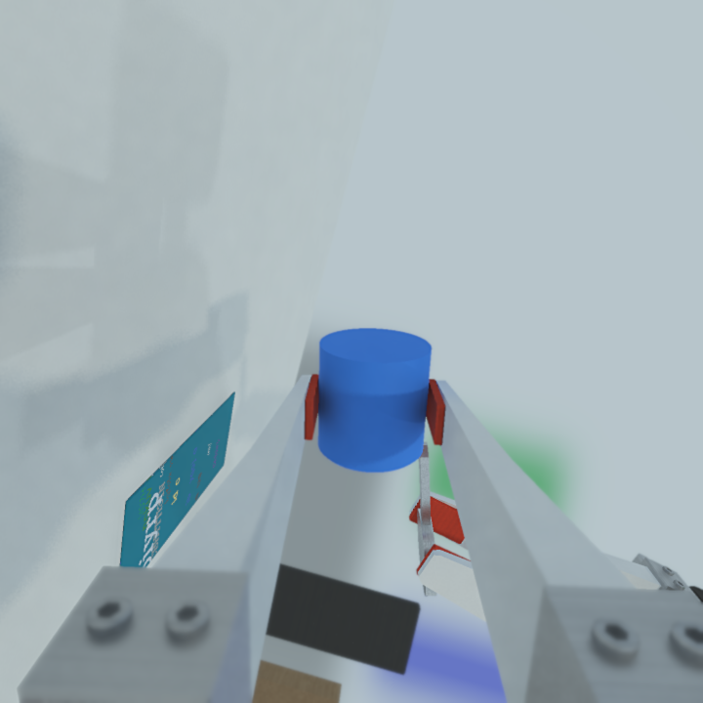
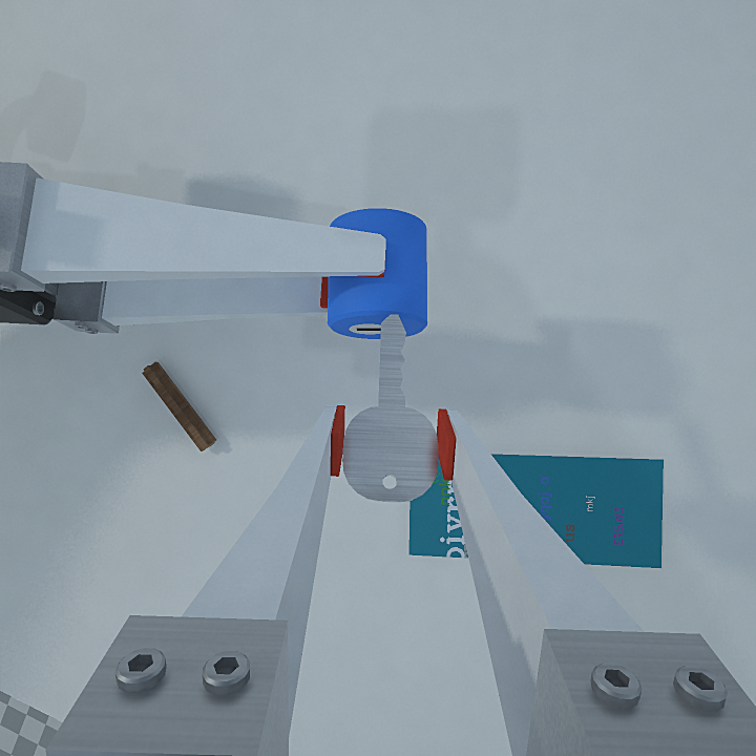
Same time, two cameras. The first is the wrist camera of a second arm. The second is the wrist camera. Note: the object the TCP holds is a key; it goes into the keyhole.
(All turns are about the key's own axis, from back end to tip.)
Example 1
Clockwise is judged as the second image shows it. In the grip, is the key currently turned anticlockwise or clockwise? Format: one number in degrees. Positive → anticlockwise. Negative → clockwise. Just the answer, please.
0
